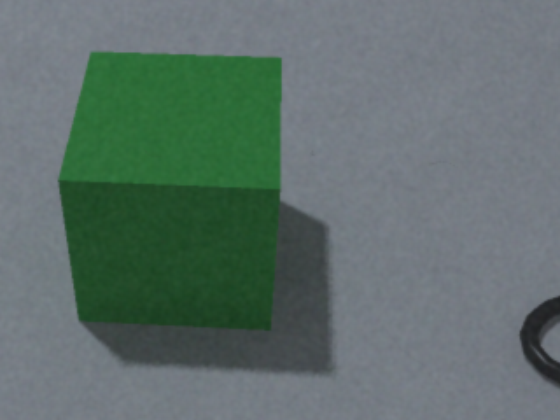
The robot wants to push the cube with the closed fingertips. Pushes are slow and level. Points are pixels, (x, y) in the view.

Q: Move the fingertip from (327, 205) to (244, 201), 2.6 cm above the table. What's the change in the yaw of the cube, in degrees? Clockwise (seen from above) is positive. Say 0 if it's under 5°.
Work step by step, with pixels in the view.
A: In the view, it goes mostly left.
The center of mass is at (179, 189). Projected to the push's height, it's at (180, 198).
The push's line passes through the center of mass.
Pushing left, through the center of mass, slides it with almost no turn.
Answer: 0
